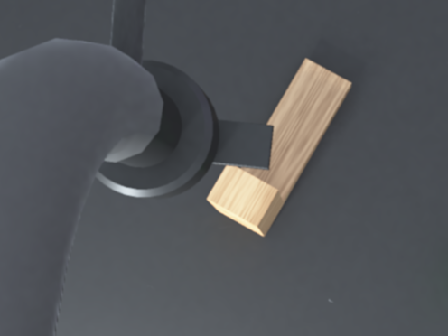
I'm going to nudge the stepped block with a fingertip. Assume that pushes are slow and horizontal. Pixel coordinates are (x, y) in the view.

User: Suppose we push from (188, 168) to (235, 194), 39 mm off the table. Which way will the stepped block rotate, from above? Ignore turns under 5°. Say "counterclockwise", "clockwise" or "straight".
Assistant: counterclockwise
